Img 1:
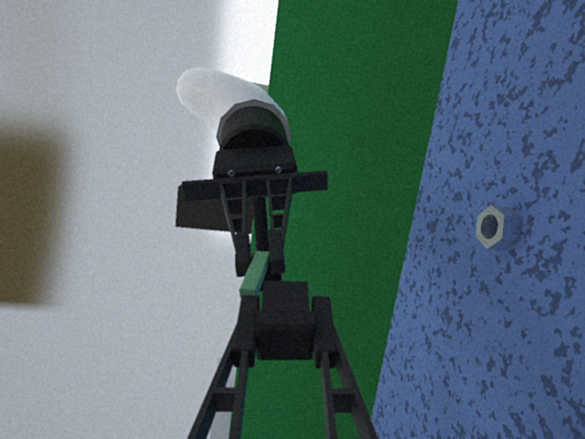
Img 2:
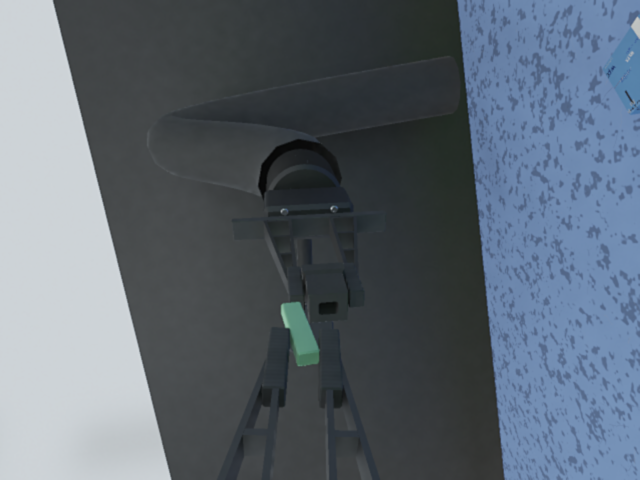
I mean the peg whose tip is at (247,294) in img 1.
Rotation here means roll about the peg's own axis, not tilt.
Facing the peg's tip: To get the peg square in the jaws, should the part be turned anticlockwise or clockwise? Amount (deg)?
Anticlockwise, 1.1°
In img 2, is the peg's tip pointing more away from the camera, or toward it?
Away
